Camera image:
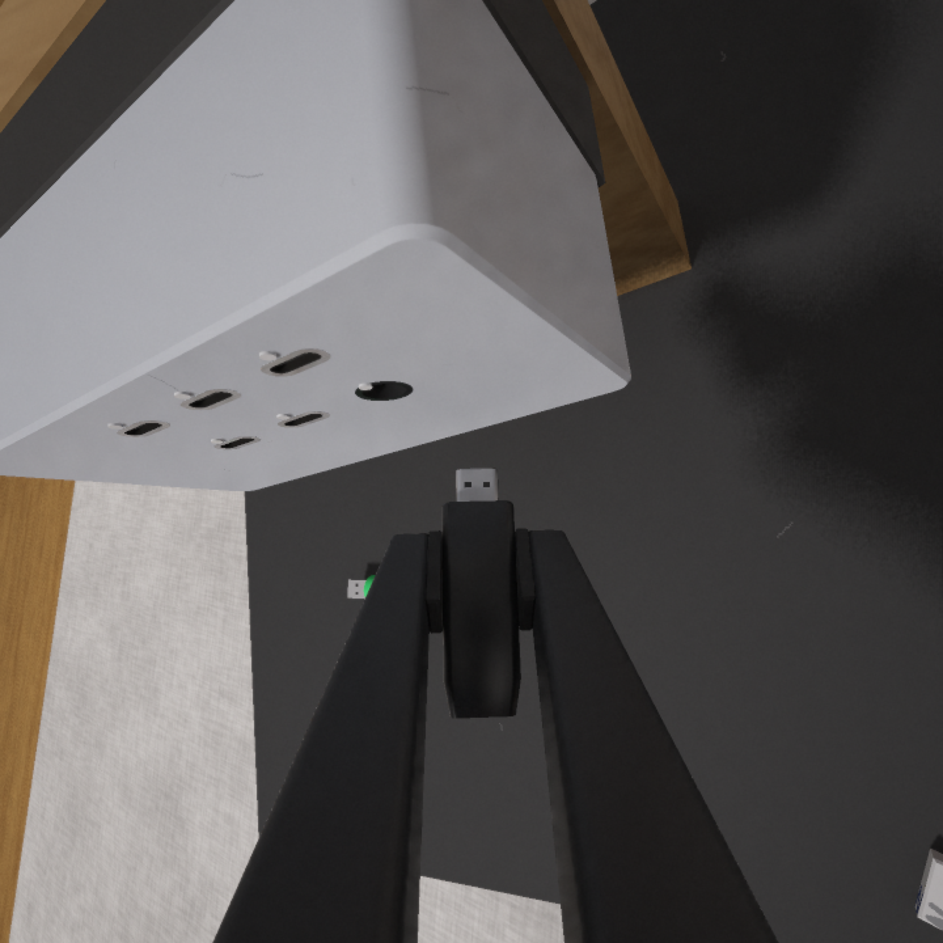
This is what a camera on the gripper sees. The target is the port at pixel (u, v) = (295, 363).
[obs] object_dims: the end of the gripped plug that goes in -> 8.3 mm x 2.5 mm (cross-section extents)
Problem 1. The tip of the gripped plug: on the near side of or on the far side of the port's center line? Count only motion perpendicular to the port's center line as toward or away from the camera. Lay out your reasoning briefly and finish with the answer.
Leading end at [476, 469], port at [295, 363]
Gap along the axis ≈ 9.4 mm
Pushed straight in, it lands at [471, 424]
Its miss has a component of 70.3 px to the far side
Scale that way ≈ 1.92 px/mm
Offset = 70.3 / 1.92 = 36.6 mm
Answer: Far side
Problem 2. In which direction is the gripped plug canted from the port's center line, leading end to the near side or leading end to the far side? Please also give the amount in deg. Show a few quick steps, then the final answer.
If it were straight, the gripped plug would be seen about 79° from end-on
It's seen about 76° from end-on
Its tail end leans 79 - 76 = 3° to the near side, so its leading end points to the far side
Answer: 3° to the far side
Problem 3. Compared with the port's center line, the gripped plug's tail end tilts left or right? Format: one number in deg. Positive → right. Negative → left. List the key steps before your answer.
Leading end at [476, 469]
30 mm back along its center line: [480, 627]
If it were straight, that would be at [494, 625]
The difference has a component of 14.9 px left
At about 5.34 px/mm, that's 14.9 / 5.34 = 2.8 mm
Its tail end leans asin(2.8 / 30) = 5° that way, so its leading end points right
Answer: -5
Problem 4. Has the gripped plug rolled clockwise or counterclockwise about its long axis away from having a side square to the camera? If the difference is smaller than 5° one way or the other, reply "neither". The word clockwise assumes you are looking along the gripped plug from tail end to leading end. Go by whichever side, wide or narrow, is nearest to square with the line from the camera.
neither
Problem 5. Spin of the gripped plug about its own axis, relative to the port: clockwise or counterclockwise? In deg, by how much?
33° clockwise
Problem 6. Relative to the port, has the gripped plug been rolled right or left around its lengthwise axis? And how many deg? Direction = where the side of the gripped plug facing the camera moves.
33° right
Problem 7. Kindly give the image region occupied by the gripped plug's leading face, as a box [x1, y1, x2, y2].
[456, 467, 497, 471]
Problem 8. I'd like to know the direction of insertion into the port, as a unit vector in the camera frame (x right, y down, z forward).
[-0.11, -0.97, 0.20]
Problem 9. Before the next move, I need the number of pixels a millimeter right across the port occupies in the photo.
8.0
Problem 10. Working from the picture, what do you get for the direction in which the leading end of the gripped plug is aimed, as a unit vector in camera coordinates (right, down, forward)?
[-0.03, -0.97, 0.26]
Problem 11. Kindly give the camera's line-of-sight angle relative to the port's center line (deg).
67
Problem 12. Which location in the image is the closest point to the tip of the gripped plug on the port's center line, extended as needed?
[298, 432]
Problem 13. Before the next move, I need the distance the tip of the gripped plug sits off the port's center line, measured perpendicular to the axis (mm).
45.3
